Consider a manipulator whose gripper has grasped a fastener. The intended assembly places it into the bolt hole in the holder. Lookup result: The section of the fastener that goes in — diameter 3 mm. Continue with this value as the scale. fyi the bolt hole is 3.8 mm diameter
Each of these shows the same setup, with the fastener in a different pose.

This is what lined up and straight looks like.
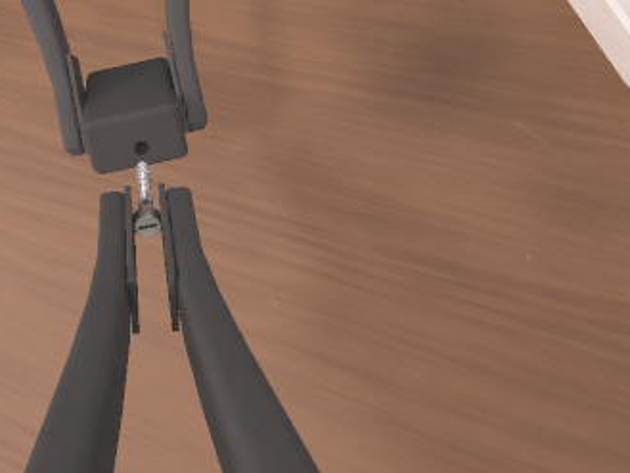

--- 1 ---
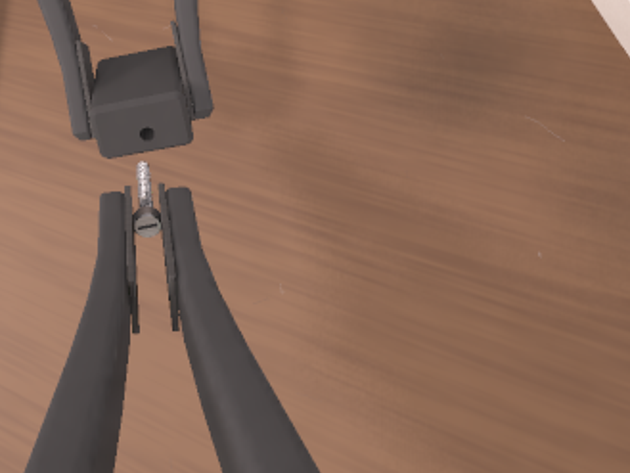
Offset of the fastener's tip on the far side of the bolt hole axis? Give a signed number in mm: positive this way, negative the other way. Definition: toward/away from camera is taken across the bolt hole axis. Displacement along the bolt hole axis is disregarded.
1.5

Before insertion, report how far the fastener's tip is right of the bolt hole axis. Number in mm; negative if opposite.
-1.2

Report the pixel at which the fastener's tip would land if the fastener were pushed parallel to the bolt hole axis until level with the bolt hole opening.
(142,139)
